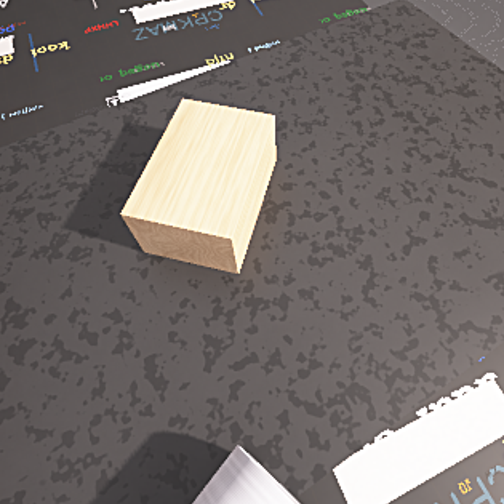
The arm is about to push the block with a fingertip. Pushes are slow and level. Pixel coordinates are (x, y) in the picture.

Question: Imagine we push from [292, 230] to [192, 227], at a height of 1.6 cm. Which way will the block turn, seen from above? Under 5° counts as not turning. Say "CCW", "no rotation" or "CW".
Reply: CW
